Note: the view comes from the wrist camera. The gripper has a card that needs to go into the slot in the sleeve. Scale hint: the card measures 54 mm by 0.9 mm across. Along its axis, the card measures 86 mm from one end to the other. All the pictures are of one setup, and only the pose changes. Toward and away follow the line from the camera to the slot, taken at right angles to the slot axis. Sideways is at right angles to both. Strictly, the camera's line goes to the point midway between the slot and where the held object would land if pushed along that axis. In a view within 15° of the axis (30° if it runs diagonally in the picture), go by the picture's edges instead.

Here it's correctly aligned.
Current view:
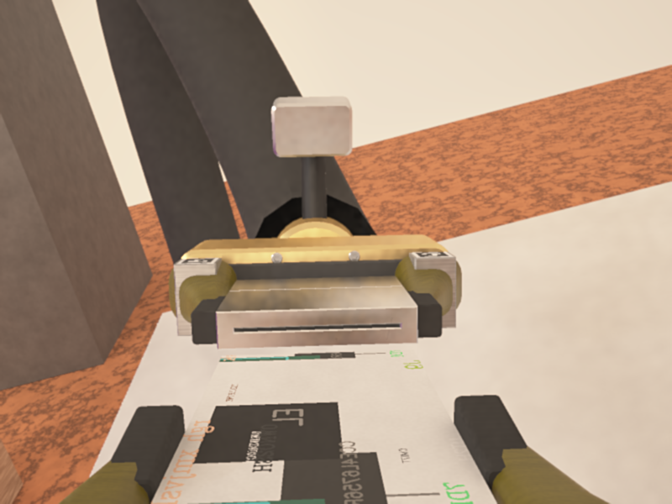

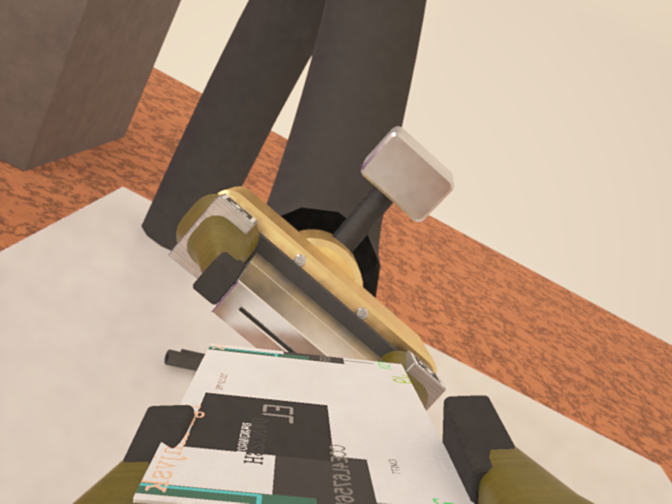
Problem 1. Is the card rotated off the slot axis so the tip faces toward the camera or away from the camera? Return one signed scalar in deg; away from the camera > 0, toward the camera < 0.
+1
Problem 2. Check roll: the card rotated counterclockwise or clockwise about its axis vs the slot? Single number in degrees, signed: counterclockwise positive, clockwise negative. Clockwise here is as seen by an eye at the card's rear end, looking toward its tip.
+34
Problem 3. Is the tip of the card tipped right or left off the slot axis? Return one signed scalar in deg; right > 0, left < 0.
-2
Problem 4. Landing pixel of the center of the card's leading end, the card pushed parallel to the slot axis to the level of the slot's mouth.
(307, 345)
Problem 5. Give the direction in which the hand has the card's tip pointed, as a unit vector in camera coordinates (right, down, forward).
[-0.05, -0.12, 0.99]
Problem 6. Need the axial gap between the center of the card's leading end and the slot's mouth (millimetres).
10 mm

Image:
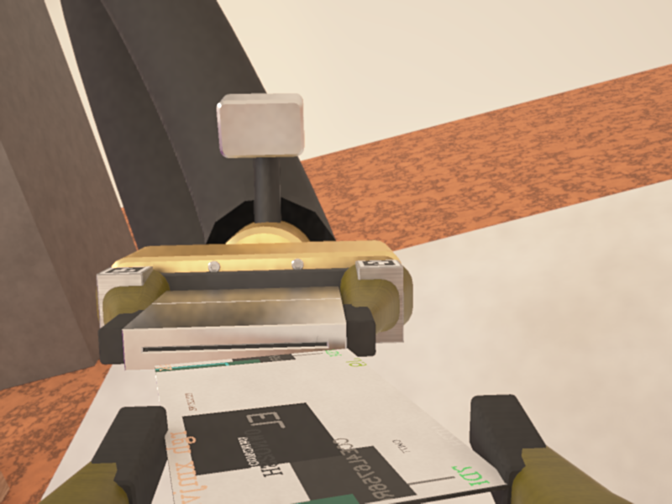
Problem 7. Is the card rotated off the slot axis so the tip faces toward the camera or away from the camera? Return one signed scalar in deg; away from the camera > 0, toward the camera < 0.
+6
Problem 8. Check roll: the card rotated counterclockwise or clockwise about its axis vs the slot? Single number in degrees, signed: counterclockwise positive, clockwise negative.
-1
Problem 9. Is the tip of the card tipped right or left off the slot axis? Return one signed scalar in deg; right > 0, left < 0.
-15
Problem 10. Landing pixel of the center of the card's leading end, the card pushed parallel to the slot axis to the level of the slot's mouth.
(258, 346)
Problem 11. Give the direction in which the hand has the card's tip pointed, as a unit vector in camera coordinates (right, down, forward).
[-0.30, -0.12, 0.95]
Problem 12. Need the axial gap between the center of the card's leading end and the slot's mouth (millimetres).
12 mm

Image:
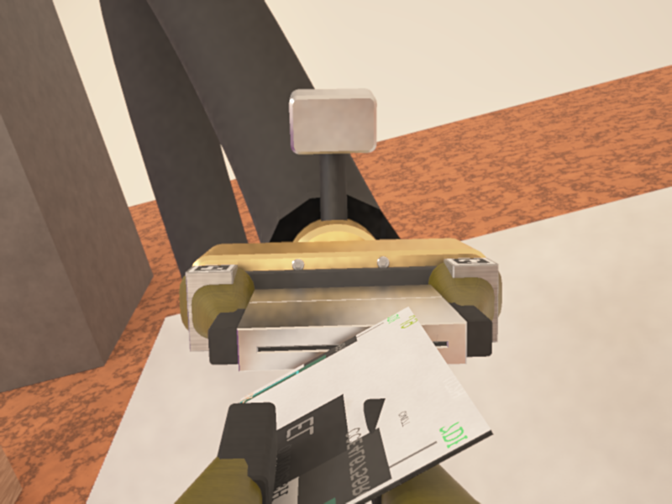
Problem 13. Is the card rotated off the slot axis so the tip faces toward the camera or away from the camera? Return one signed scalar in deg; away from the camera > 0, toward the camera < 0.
0
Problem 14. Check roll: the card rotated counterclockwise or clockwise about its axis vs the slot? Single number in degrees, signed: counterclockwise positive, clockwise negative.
+28
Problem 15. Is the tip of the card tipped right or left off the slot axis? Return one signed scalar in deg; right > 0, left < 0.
0
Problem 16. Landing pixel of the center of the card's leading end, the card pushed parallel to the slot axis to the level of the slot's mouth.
(324, 351)
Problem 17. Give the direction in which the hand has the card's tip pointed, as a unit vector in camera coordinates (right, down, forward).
[-0.03, -0.13, 0.99]
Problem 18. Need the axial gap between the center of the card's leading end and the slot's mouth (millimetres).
3 mm

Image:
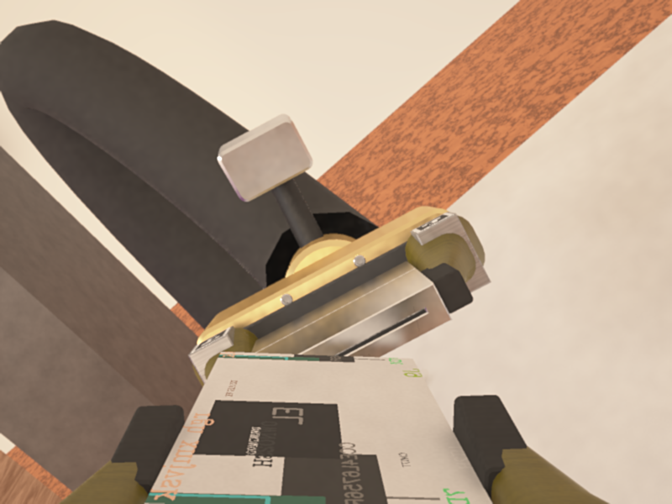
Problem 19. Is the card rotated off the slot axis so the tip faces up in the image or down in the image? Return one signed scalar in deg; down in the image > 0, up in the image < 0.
-1
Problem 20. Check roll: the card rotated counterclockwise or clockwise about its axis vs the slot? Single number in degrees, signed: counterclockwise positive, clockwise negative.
-31
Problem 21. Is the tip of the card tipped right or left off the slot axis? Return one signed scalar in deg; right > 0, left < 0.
-1
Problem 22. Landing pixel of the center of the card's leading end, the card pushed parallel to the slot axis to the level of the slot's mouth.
(317, 348)
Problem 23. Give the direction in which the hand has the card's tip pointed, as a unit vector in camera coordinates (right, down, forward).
[-0.03, -0.11, 0.99]
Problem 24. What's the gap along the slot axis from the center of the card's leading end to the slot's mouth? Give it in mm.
Unclear when looking along the axis: probably 2 to 23 mm. A look from the side would help.

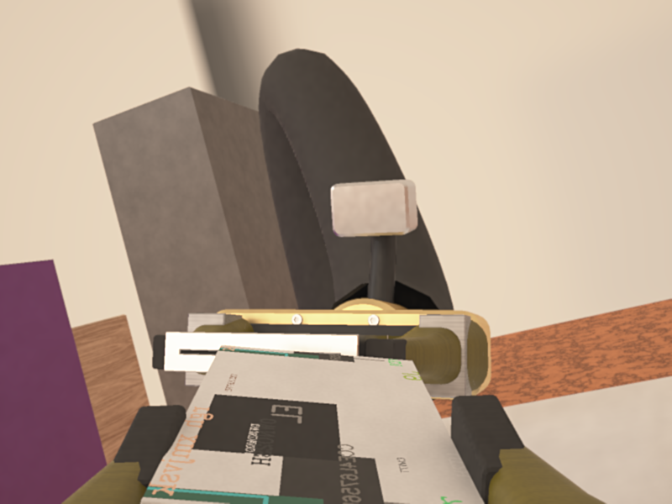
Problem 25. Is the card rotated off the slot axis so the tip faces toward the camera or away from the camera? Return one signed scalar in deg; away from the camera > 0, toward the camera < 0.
+20
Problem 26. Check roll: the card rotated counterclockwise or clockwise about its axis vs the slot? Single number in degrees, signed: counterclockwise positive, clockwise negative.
-7
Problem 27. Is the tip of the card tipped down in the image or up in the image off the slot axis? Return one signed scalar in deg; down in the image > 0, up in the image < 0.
-16
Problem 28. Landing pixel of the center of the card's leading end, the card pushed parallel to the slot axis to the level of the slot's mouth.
(330, 353)
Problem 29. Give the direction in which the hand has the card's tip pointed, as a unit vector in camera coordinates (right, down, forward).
[-0.03, -0.13, 0.99]
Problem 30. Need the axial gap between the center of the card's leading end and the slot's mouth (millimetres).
11 mm

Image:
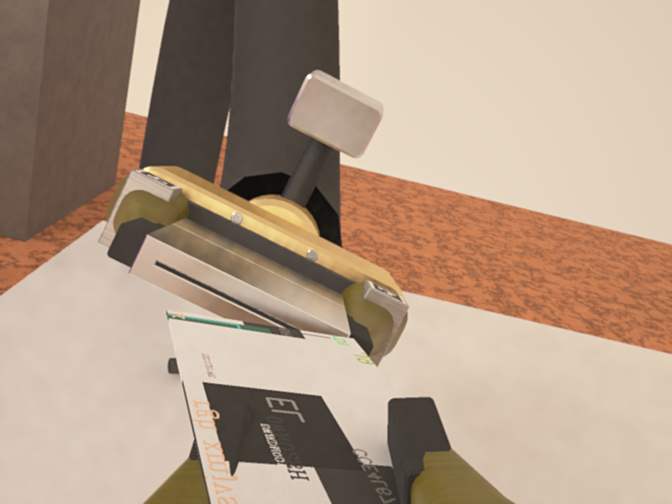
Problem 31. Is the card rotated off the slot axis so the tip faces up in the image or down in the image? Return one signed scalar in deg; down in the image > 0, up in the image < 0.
-10
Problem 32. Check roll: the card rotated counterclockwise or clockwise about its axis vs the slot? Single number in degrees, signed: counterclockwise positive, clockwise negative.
+11
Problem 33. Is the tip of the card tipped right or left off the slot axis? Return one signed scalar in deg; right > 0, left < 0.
-17
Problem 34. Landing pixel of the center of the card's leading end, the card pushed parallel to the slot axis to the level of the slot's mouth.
(267, 316)
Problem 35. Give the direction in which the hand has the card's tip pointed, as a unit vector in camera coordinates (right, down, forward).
[-0.32, -0.29, 0.90]
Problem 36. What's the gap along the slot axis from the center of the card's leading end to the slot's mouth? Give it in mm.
Unclear when looking along the axis: probably 4 to 24 mm. A look from the side would help.

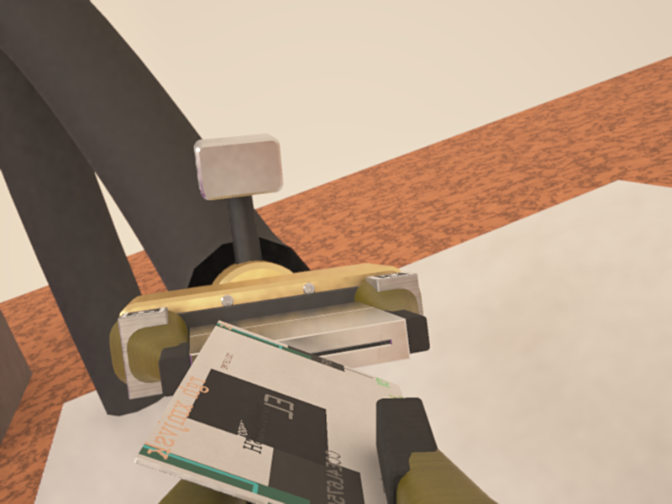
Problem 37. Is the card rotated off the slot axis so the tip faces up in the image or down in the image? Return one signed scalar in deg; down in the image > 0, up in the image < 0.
-7
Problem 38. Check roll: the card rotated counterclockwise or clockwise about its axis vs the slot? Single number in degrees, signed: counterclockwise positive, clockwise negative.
-27
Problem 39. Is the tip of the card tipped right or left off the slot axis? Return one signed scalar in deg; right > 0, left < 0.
+11
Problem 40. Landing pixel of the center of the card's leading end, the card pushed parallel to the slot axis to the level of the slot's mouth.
(302, 348)
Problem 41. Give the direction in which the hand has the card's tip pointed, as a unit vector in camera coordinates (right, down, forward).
[-0.03, -0.13, 0.99]
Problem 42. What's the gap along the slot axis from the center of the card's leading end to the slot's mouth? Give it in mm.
Unclear when looking along the axis: probably 3 to 24 mm. A look from the side would help.
